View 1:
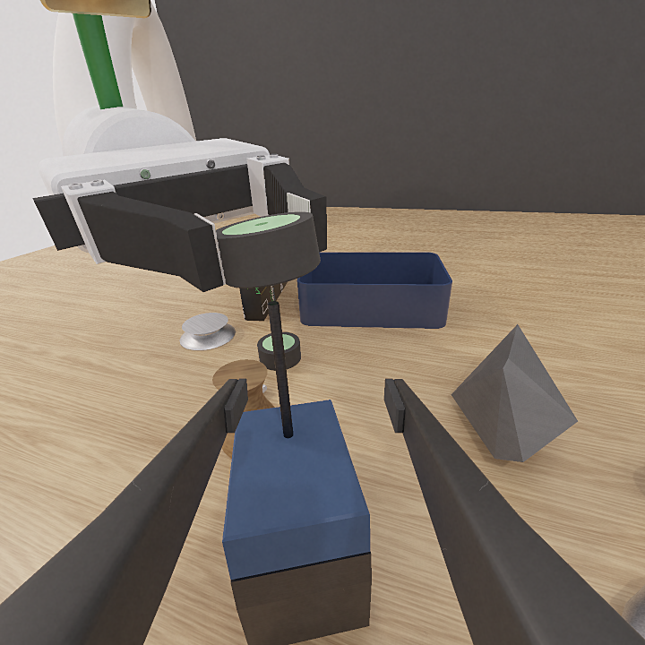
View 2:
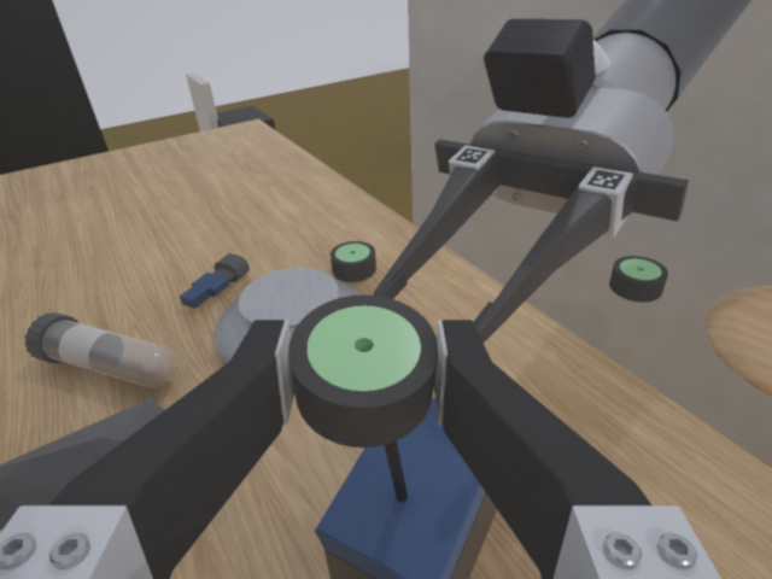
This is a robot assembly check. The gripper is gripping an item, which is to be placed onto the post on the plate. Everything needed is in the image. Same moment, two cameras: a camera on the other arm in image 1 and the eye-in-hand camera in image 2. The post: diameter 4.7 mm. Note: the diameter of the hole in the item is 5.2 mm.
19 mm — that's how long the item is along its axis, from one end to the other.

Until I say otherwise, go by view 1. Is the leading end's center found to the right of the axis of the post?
yes

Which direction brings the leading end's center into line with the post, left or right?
left

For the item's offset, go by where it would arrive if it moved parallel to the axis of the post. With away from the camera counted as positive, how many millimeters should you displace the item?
-4.8 mm

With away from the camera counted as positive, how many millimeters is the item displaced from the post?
4.8 mm

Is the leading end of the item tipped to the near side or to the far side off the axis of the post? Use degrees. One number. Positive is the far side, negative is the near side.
5

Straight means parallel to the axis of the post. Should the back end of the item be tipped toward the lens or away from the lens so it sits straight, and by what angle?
Away from the lens, 5°

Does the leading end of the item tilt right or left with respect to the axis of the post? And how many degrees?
7° right
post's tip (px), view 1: [273, 302]
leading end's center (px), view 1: [272, 270]
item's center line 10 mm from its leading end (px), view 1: [266, 245]
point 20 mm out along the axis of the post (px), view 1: [267, 252]
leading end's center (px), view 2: [364, 388]
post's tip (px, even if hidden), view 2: [381, 400]
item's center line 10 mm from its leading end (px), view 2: [364, 365]
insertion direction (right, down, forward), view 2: [0.12, 0.73, 0.67]
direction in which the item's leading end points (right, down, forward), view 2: [-0.02, 0.75, 0.66]
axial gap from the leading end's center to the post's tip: 12.0 mm
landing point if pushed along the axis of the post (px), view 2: [370, 411]
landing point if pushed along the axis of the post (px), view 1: [275, 298]
